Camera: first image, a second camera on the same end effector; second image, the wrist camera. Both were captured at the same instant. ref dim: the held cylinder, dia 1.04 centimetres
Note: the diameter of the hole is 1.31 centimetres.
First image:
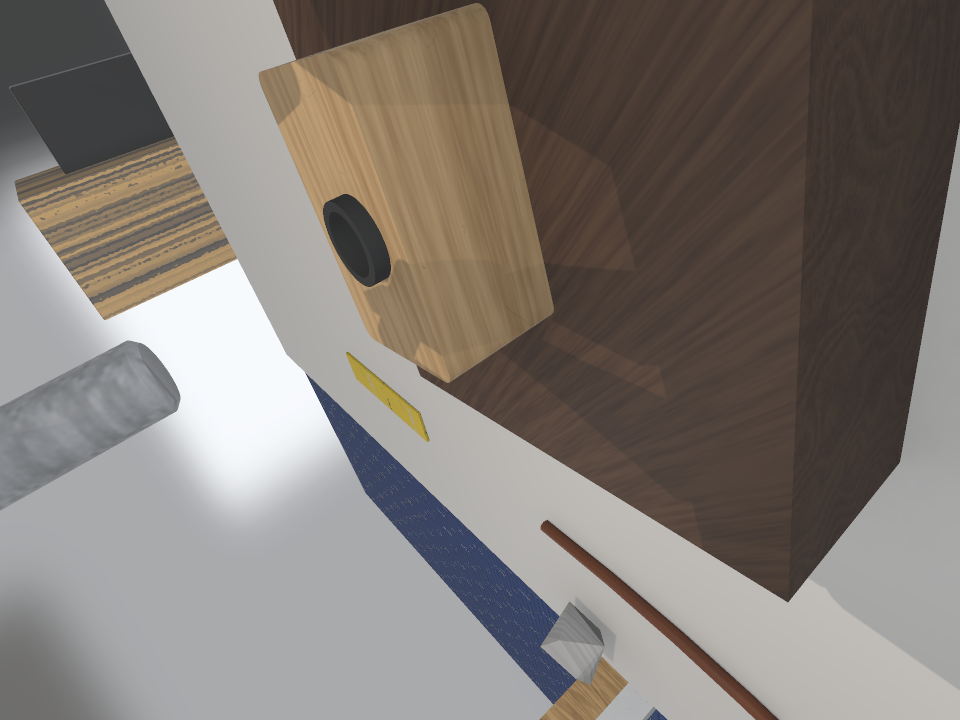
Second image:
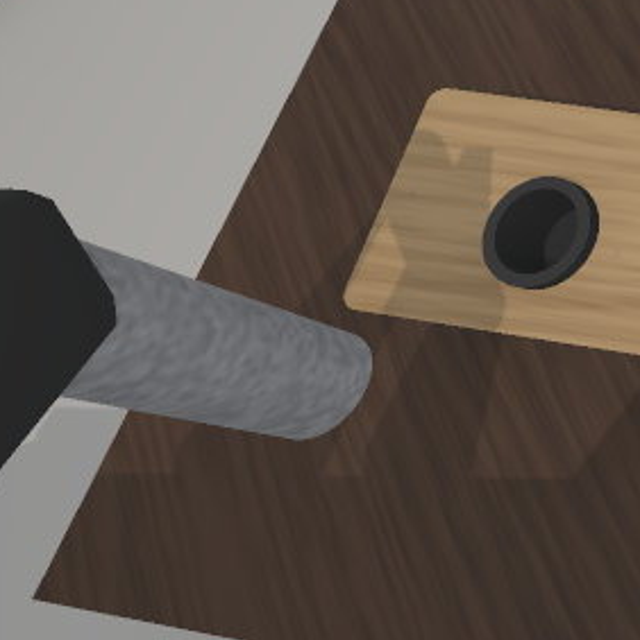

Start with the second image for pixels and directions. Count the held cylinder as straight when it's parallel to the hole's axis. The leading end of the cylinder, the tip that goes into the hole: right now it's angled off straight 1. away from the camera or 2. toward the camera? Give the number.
2
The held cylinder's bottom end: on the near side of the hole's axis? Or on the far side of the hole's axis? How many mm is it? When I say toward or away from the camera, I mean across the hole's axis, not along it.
Near side, 3.1 mm
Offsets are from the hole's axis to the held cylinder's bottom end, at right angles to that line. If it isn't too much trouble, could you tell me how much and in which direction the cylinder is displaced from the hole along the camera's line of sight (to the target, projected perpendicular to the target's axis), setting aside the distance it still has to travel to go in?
3.1 mm toward the camera
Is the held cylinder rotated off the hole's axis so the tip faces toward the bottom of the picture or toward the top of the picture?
Down
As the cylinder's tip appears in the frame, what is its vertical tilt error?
Tip tilted down
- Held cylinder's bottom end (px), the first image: [159, 372]
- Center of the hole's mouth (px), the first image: [348, 245]
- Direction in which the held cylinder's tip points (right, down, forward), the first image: [0.83, -0.51, 0.24]
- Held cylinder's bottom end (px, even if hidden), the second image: [328, 386]
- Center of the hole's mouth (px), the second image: [536, 230]
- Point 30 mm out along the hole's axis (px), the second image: [422, 194]
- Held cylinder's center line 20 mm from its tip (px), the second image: [177, 346]
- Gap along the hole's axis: 36.9 mm
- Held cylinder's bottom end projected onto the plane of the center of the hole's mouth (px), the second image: [503, 384]
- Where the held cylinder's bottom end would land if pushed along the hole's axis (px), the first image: [400, 247]
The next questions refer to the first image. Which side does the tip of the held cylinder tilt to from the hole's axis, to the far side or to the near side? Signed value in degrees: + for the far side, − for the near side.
-10.0
